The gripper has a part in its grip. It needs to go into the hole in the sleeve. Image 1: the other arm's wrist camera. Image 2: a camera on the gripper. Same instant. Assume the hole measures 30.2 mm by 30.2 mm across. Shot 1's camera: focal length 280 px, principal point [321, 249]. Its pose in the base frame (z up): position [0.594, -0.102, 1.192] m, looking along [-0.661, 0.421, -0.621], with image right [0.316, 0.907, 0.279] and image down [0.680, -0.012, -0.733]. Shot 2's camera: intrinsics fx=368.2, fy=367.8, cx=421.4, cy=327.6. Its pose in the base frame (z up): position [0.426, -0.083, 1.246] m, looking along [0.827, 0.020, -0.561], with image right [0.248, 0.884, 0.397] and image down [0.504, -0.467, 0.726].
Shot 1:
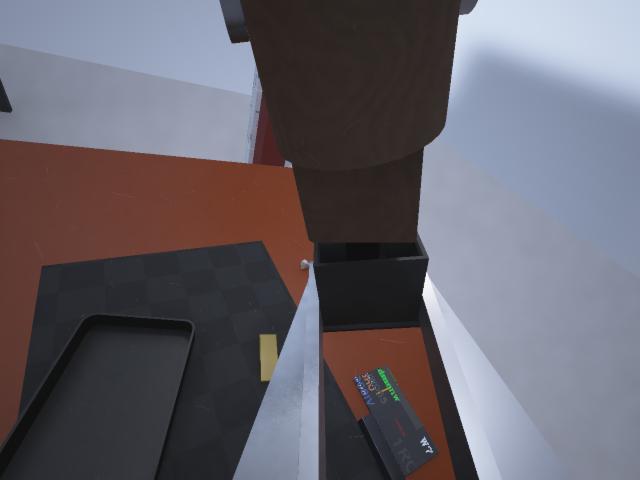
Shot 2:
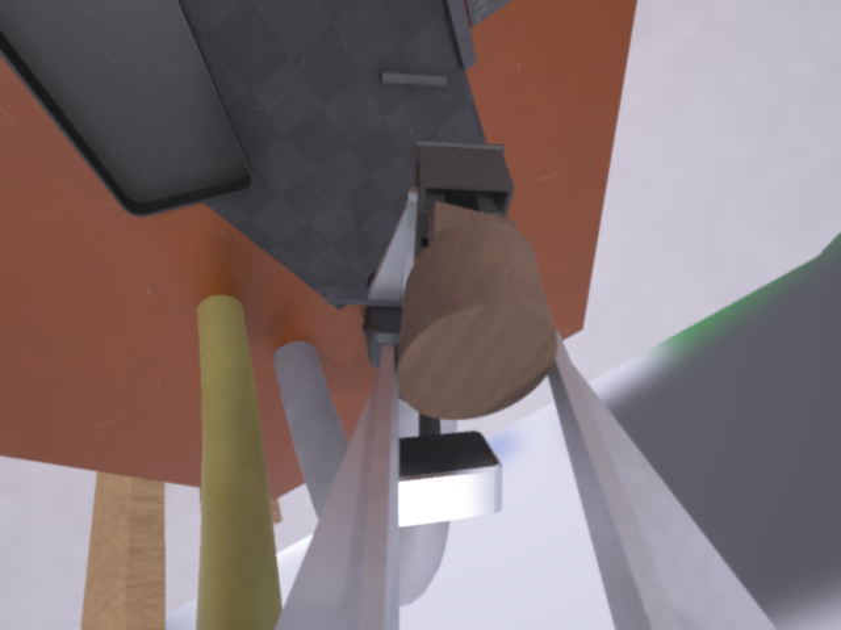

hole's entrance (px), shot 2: [460, 226]

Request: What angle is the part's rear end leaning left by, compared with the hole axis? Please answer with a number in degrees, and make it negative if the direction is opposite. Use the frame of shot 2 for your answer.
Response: 2

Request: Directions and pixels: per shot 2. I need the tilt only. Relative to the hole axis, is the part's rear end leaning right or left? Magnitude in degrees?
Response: left, 2 degrees

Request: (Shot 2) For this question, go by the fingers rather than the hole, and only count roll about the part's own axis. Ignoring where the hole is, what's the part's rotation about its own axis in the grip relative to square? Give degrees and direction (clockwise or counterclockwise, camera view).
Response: 20° clockwise

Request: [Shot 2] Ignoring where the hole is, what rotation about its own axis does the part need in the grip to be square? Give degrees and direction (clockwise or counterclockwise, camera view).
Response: 20° counterclockwise
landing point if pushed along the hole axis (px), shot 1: [364, 233]
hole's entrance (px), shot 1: [363, 229]
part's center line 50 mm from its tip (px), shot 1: [351, 14]
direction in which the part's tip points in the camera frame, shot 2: [0.02, -0.76, 0.65]
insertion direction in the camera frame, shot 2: [-0.02, -0.77, 0.64]

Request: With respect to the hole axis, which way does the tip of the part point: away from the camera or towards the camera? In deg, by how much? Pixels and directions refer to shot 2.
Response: away, 1 degree
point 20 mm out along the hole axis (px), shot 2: [465, 259]

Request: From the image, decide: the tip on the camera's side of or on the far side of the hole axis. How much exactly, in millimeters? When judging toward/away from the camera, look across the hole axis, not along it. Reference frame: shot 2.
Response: far side, 2.1 mm
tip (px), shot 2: [461, 242]
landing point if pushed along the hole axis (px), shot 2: [460, 231]
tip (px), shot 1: [364, 215]
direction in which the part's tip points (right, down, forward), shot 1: [0.15, 0.77, 0.62]

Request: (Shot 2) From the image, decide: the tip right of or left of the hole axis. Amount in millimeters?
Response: left, 0.6 mm
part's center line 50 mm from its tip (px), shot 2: [469, 345]

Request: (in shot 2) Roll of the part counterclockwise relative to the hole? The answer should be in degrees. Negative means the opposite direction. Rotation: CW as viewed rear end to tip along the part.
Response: -11

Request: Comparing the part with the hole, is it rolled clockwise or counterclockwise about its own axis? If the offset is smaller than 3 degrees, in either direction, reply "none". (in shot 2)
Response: clockwise
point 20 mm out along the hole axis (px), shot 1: [363, 174]

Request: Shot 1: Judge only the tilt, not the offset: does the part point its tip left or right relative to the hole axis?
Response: right
